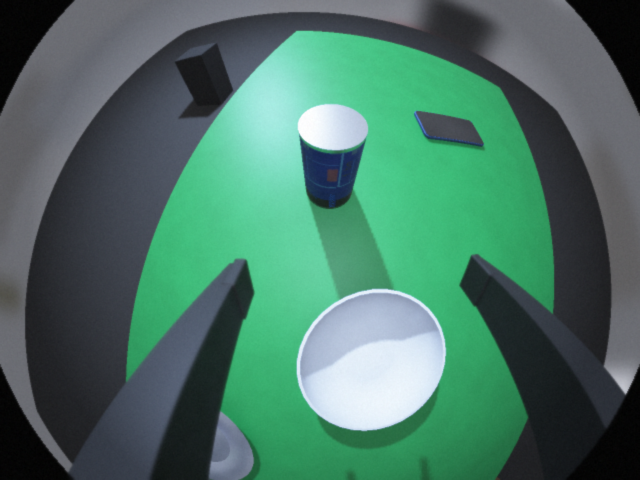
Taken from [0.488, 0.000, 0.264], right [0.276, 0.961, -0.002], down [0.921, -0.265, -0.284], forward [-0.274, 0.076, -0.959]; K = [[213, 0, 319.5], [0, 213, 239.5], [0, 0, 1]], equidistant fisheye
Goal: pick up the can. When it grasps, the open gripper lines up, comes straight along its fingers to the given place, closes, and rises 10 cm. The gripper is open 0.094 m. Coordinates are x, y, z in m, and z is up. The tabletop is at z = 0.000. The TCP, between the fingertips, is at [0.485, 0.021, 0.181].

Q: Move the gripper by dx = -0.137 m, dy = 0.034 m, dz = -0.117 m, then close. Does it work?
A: Yes
